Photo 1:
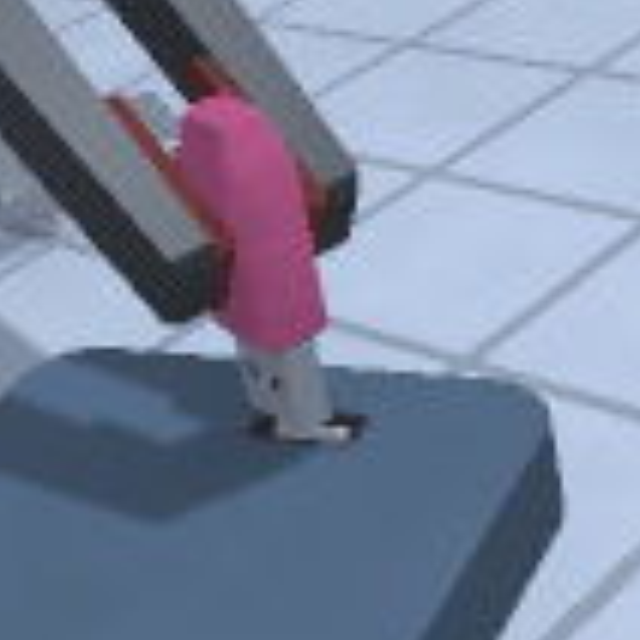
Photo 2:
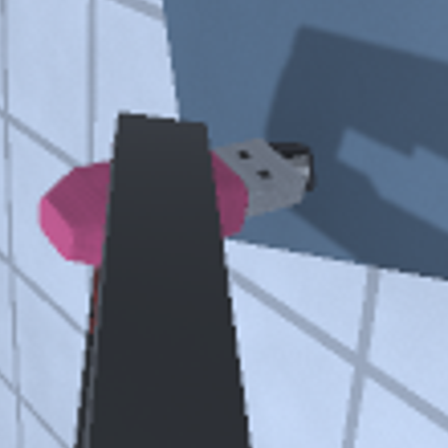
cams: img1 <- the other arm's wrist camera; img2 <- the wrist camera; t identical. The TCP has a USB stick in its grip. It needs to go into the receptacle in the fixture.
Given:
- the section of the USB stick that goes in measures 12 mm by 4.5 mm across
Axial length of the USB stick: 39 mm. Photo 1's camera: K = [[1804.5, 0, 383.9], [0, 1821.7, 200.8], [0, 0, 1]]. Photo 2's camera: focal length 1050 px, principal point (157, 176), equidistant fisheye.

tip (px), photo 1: (290, 410)
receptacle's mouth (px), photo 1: (307, 426)
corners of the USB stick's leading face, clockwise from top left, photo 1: (248, 401), (279, 385), (333, 420), (302, 436)
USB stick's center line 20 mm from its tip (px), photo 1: (256, 261)
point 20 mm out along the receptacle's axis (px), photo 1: (273, 278)
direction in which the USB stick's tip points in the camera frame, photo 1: [0.17, 0.89, 0.42]
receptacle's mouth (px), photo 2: (282, 165)
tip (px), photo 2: (280, 169)
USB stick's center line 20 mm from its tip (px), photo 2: (172, 197)
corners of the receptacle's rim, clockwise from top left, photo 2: (256, 148), (307, 151), (310, 184), (260, 178)
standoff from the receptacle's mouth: 0.002 m
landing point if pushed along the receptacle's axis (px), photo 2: (290, 166)
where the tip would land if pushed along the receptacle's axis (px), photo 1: (293, 424)

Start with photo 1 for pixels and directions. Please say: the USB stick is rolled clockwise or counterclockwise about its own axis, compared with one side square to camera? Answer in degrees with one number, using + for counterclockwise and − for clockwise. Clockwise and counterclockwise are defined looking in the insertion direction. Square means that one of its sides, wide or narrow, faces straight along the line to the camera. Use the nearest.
+26

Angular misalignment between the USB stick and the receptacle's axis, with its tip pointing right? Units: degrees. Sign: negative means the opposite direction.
0

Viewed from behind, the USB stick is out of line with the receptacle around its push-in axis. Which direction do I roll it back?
Counterclockwise

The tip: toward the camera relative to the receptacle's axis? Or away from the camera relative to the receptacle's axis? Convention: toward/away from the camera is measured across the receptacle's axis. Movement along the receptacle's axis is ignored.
away

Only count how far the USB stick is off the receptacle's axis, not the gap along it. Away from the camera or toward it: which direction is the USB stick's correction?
Toward the camera.

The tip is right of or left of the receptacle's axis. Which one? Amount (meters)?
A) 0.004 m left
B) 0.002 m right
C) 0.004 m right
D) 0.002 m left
D

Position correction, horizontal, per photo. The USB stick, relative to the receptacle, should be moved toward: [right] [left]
Right

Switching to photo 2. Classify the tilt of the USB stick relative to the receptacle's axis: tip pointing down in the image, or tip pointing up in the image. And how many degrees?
0°

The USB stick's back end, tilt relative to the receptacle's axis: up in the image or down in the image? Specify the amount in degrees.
0°
